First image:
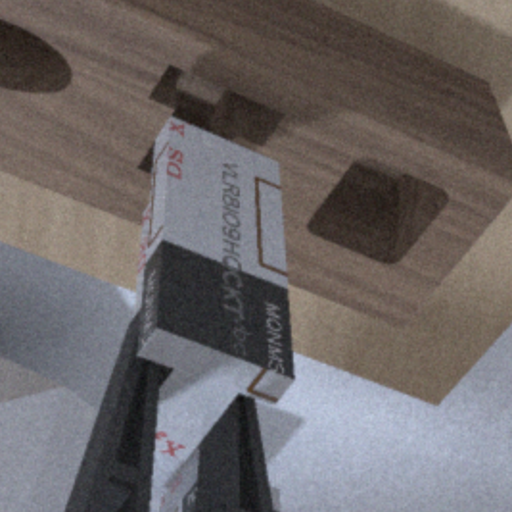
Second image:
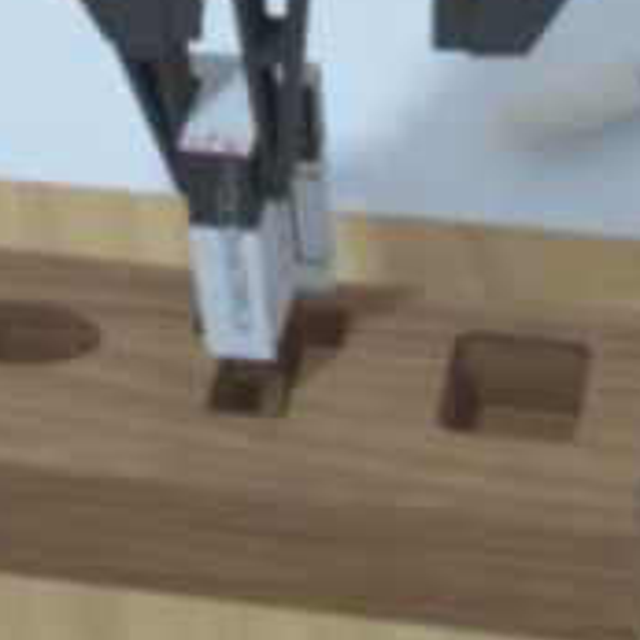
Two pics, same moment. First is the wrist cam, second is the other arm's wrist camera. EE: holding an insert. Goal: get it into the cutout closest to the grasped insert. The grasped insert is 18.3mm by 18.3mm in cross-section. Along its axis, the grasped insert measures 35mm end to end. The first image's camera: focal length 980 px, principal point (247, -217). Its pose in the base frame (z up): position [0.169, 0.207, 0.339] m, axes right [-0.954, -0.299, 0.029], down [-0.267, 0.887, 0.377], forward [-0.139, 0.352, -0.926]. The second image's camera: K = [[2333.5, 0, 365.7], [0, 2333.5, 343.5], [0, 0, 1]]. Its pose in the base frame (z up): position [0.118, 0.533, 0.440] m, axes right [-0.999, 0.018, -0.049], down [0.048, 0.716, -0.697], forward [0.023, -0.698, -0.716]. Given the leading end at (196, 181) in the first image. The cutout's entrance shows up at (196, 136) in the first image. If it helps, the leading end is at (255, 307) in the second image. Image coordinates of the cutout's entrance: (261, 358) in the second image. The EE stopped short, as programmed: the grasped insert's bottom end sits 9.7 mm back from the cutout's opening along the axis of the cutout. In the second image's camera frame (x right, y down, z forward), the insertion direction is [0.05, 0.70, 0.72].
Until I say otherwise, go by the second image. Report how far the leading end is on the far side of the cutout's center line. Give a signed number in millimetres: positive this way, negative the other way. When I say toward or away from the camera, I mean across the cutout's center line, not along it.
0

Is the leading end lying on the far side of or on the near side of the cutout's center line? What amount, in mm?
0 mm

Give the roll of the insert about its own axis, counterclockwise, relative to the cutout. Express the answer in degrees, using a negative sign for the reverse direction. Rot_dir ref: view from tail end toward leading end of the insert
0

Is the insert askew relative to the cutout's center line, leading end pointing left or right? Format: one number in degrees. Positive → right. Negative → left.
0

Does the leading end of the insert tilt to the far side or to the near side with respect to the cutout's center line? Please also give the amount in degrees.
0°

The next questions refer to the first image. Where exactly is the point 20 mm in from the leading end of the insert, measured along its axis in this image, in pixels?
(192, 295)

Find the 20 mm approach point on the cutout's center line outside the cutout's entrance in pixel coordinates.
(194, 236)

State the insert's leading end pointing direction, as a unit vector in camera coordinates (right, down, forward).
[-0.03, -0.37, 0.93]

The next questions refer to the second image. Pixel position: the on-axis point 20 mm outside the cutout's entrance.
(248, 251)

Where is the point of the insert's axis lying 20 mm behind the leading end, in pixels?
(241, 194)

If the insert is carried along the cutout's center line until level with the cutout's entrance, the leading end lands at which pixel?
(261, 358)

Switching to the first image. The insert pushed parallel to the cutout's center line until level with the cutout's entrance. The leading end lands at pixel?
(197, 136)
